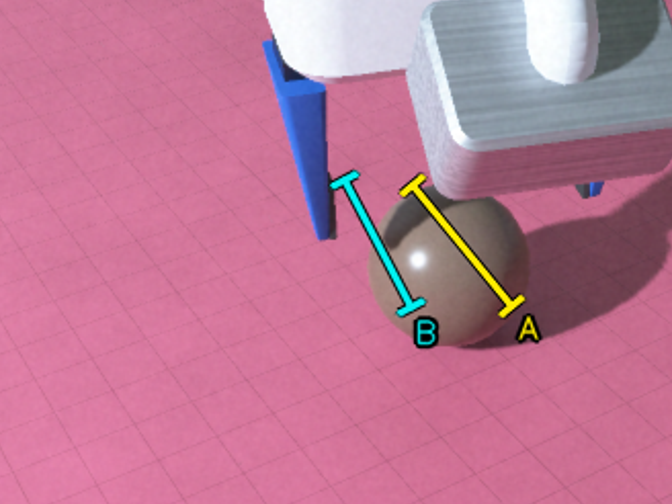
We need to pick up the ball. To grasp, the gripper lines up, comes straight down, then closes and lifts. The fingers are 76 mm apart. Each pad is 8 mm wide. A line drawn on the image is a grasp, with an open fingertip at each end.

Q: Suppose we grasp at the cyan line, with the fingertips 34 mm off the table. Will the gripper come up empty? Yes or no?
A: Yes
